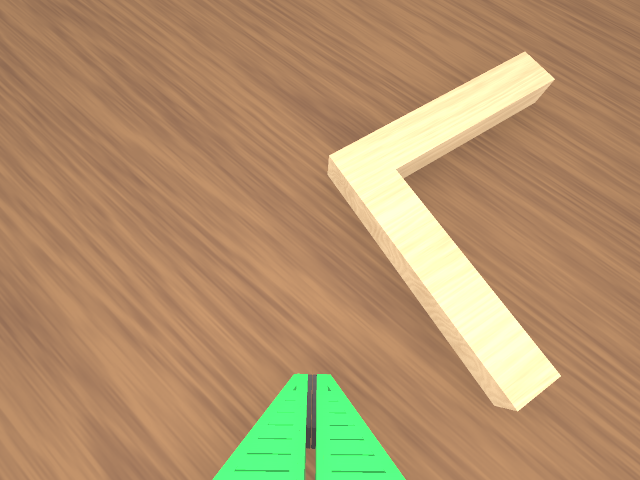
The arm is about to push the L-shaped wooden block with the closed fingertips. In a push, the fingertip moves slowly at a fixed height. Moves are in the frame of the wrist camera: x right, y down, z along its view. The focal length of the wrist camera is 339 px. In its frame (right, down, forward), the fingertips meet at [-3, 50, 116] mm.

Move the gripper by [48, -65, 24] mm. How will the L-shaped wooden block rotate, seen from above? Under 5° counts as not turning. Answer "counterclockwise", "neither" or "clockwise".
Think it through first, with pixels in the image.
The push goes from [312, 384] to [430, 204].
In the image, it goes mostly up.
The center of mass is at [442, 190]. Projected to the push's height, it's at [444, 186].
The push's line passes through the center of mass.
Pushing up, through the center of mass, slides it with almost no turn.
Answer: neither

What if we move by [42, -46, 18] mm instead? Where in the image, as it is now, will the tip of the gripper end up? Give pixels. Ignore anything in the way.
[418, 249]

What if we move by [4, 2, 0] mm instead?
[323, 391]
